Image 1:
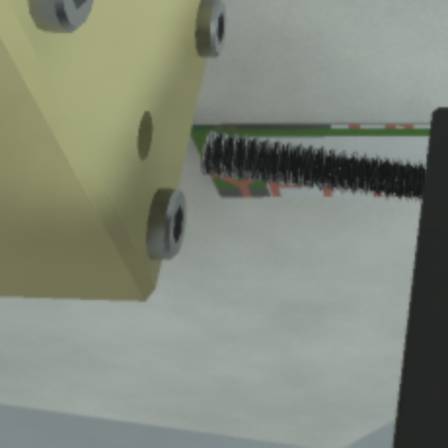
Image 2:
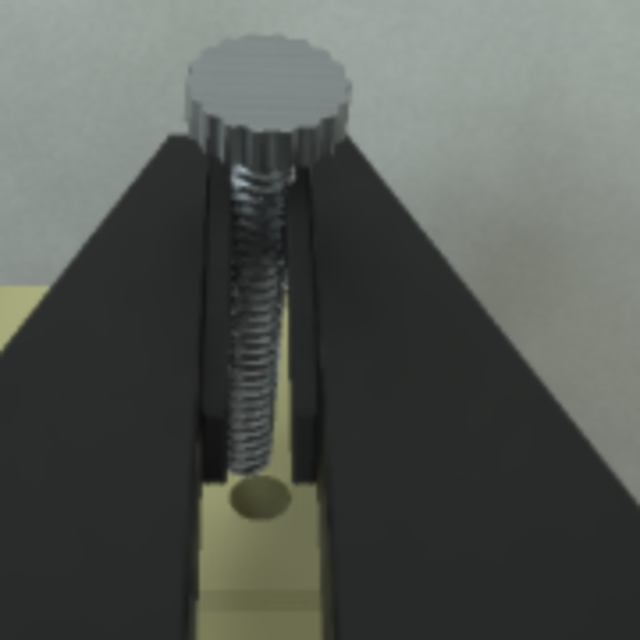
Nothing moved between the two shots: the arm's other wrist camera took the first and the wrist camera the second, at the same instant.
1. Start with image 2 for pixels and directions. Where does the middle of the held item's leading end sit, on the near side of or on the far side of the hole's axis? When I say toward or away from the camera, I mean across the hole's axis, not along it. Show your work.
Image 2: tip at (243, 456), hole at (260, 497)
Image 1: tip at (206, 152), hole at (145, 135)
Let g be the gap along the axis, d the offset away from image 2's camera, and s the offset to the right in image 2
s ≈ -1.2 mm
In image 2 it looks 2.7 mm out along the axis: 0.7 g + 0.71 d = 2.7
In image 1 it looks 1.3 mm across the axis (down is positive): -0.87 d + 0.49 s = 1.3
Solving: g = 6.1 mm, d = -2.2 mm
Answer: near side

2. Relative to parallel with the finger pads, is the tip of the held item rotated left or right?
left

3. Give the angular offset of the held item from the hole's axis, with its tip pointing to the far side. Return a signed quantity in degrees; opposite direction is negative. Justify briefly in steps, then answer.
If it were straight, the held item would be seen about 46° from end-on
It's seen about 41° from end-on
Its back end leans 46 - 41 = 5° to the near side, so its tip points to the far side
Answer: +5

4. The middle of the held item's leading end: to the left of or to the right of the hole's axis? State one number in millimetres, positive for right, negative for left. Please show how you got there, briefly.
Tip at (243, 456), hole at (260, 497)
Gap along the axis ≈ 6.0 mm
Pushed straight in, it lands at (243, 519)
Its miss has a component of 16.3 px left
Scale that way ≈ 14.07 px/mm
Offset = 16.3 / 14.07 = 1.2 mm
Answer: -1.2
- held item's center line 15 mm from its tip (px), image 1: (375, 176)
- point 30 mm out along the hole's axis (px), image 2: (260, 146)
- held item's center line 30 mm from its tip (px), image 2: (266, 106)
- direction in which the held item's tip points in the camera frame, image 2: [-0.05, 0.81, 0.59]
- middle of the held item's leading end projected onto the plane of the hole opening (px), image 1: (137, 149)

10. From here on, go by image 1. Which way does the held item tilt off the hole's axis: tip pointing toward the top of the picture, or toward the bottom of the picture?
up
